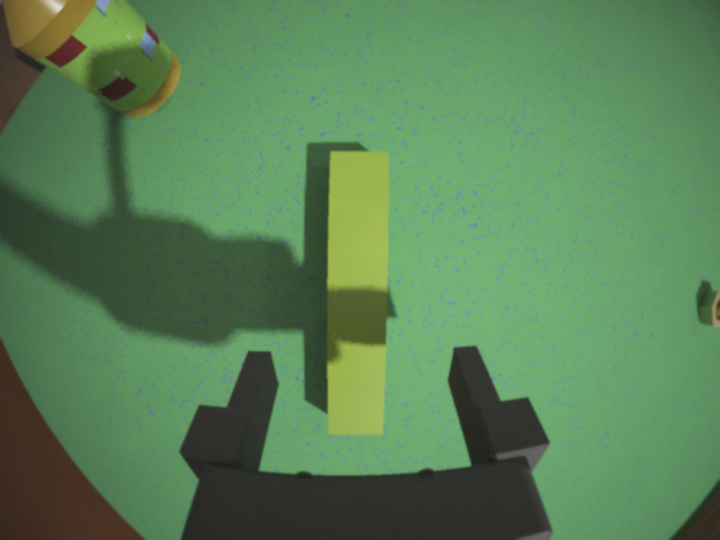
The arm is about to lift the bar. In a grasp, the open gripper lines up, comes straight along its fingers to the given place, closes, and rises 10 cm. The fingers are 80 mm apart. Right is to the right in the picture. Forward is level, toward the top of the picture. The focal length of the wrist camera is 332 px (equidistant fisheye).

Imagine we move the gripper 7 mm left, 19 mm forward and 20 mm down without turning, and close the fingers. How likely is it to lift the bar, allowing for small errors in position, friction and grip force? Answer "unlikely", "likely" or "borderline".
borderline
